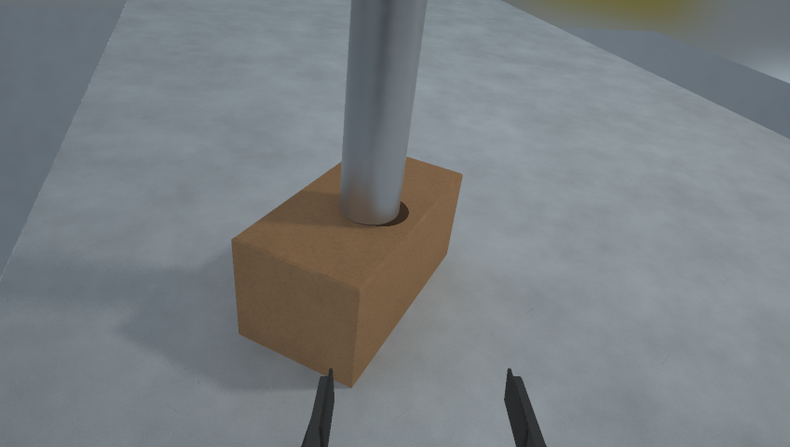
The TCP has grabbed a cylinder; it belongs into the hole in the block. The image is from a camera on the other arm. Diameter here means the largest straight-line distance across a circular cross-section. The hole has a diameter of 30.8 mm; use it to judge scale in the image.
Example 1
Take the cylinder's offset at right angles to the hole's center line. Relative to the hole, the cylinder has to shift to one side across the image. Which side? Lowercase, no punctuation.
right

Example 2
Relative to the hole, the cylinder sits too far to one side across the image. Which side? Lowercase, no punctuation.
left

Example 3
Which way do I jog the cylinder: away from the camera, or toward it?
away

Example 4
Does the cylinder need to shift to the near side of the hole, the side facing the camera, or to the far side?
far
